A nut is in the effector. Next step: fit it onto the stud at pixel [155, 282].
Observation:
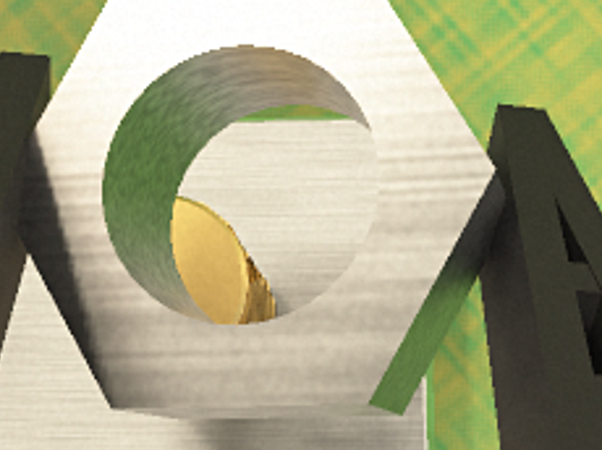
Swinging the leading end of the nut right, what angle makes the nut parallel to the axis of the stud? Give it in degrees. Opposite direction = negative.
-9

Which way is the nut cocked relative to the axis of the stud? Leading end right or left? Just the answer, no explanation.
Right

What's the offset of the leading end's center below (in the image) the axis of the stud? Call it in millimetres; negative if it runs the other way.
-0.9

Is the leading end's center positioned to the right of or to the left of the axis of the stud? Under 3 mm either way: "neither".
Right

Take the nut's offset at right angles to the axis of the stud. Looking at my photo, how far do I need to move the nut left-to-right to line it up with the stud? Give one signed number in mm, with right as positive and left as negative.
-16.1 mm
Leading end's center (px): (289, 224)
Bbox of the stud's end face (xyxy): [69, 197, 241, 368]
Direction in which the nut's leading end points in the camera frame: [0.19, 0.19, 0.96]

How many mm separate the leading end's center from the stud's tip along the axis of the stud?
Hard to tell when looking along the axis: about 24 to 40 mm. A side view would help.
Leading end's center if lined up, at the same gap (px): (98, 235)
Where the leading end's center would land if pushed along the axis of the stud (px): (309, 273)
